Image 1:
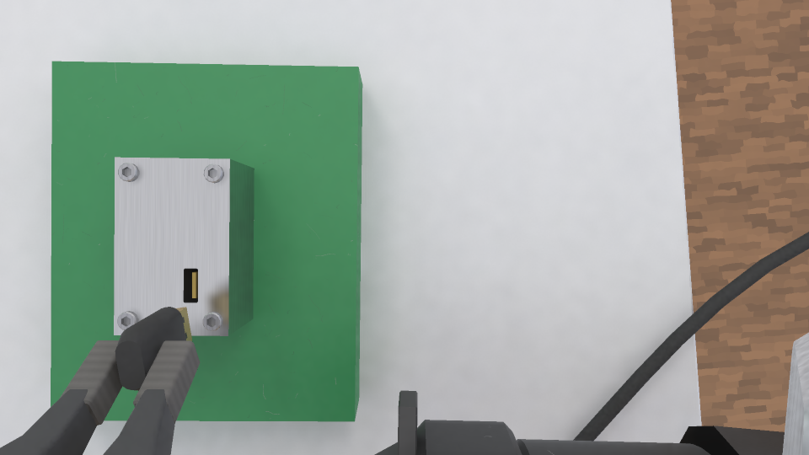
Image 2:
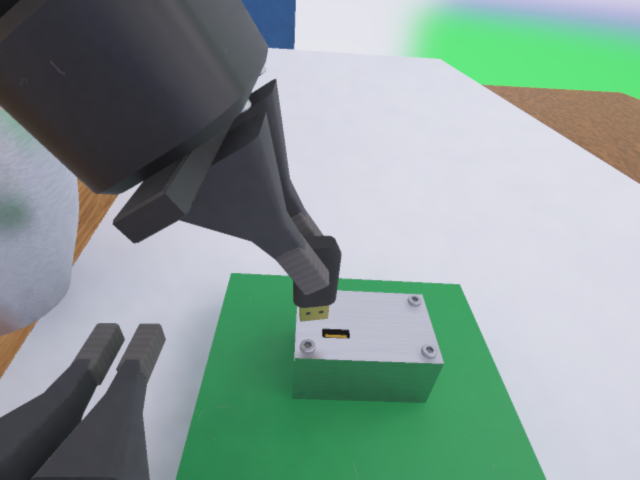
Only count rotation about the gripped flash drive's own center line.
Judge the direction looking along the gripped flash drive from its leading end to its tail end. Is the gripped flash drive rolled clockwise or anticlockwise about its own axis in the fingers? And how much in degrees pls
clockwise, 9°
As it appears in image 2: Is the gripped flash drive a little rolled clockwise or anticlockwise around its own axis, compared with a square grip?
anticlockwise
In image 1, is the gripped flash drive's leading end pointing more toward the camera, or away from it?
away
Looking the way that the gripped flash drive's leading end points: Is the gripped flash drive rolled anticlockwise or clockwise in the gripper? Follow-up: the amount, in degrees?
anticlockwise, 9°
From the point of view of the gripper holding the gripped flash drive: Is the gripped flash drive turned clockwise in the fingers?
no
